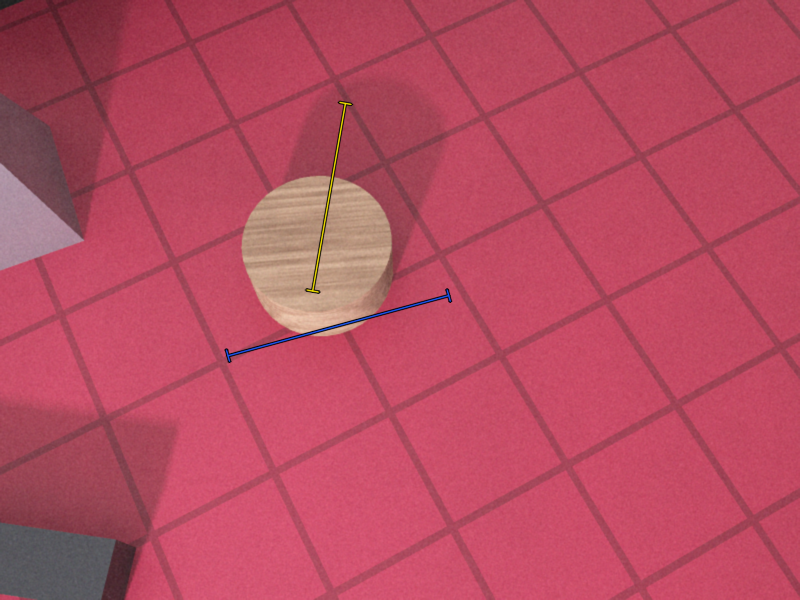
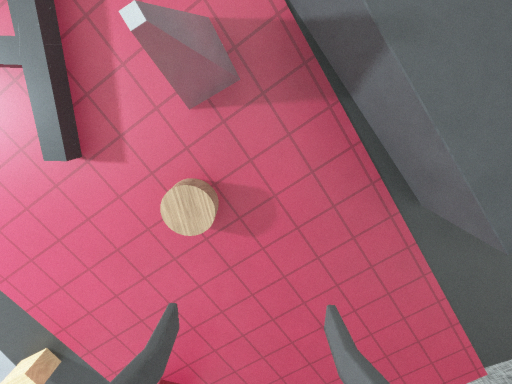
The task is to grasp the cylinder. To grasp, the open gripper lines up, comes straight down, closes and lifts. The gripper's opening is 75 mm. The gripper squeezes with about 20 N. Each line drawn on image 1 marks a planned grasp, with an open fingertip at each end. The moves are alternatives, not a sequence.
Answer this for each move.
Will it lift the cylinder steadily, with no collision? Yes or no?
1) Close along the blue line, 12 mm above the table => No
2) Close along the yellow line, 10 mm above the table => No
